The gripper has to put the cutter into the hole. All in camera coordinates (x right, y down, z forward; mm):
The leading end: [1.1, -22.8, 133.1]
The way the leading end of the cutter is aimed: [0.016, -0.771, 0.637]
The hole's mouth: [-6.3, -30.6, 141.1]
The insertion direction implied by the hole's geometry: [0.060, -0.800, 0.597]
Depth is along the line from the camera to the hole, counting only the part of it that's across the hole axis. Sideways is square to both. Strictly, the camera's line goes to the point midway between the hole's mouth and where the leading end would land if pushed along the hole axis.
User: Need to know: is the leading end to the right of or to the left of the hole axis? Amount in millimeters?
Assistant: Right, 7.9 mm
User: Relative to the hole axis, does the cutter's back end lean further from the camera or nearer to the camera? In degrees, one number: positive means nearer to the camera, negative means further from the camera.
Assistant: 3
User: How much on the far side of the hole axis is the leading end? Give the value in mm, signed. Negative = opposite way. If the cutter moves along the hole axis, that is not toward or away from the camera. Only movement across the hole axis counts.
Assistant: -2.5
